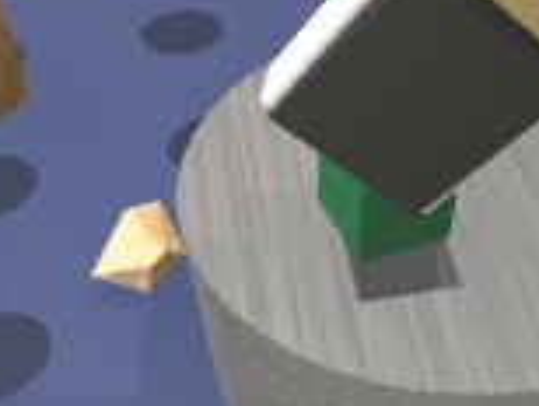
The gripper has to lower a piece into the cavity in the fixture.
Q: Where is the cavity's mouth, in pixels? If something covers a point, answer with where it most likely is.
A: (401, 254)
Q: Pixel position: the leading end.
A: (382, 221)
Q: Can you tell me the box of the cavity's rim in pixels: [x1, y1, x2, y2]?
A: [343, 215, 462, 298]
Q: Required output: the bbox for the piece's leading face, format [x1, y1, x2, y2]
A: [323, 183, 442, 262]
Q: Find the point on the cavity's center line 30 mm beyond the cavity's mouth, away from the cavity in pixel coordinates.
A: (400, 95)
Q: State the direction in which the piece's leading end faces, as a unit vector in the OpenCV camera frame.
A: [-0.11, 0.66, 0.75]
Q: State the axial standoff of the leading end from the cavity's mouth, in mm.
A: 11.3 mm
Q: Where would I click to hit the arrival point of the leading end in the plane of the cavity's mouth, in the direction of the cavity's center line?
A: (384, 275)
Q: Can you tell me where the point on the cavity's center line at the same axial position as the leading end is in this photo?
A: (401, 200)
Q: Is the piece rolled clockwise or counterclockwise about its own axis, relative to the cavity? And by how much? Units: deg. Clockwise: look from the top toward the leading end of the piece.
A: counterclockwise, 14°
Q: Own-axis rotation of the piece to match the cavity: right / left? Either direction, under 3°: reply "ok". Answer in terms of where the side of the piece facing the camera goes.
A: left
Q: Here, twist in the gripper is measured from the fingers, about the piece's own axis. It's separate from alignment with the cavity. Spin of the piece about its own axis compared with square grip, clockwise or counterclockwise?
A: counterclockwise
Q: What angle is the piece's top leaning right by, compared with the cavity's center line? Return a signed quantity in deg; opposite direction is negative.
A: 5
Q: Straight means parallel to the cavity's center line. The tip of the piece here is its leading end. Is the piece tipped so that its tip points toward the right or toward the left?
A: Its tip points toward the left.
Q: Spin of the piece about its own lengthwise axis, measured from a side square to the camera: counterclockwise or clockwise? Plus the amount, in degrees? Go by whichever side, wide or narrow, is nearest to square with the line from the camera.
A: counterclockwise, 29°
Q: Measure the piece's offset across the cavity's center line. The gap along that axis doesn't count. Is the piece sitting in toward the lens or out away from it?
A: in
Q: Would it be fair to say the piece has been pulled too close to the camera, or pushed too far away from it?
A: pulled
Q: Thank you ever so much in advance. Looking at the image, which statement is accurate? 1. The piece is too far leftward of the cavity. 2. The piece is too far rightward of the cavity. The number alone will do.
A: 1
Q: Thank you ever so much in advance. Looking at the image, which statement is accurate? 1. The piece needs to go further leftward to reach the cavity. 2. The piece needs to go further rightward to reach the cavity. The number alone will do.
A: 2
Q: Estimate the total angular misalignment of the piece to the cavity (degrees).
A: 5°
